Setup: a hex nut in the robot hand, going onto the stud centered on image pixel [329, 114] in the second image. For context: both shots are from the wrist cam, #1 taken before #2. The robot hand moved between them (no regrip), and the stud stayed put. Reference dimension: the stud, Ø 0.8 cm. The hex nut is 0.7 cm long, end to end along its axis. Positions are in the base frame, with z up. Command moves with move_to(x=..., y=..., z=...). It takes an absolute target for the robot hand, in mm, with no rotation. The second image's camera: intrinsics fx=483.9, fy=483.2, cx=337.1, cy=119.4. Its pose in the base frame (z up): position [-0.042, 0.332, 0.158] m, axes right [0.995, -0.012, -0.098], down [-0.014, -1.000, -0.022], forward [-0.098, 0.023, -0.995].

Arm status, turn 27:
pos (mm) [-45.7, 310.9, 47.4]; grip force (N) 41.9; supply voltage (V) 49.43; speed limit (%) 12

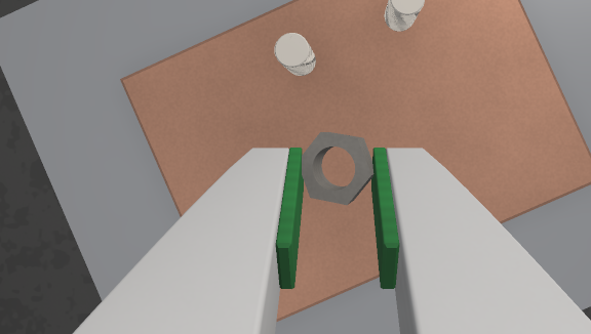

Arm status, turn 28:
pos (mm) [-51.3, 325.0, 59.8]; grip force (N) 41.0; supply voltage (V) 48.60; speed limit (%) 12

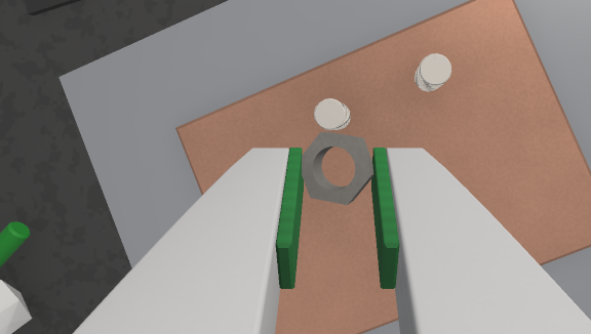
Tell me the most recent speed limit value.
12%

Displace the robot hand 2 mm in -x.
move_to(x=-53.3, y=325.0, z=59.8)

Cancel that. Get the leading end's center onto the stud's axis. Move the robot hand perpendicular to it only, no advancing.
move_to(x=-55.9, y=336.3, z=59.8)

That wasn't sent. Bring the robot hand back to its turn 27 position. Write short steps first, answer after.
Now at [-51.3, 325.0, 59.8]
Move by [5.6, -14.1, -12.4]
x: -51.3 + 5.6 = -45.7
y: 325.0 - 14.1 = 310.9
z: 59.8 - 12.4 = 47.4
Answer: move_to(x=-45.7, y=310.9, z=47.4)
